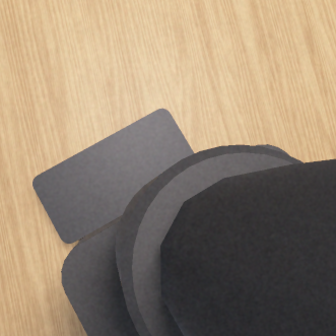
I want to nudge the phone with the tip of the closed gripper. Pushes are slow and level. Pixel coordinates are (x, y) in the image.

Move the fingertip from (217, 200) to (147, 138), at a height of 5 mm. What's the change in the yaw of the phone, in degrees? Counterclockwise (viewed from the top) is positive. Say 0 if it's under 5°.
31
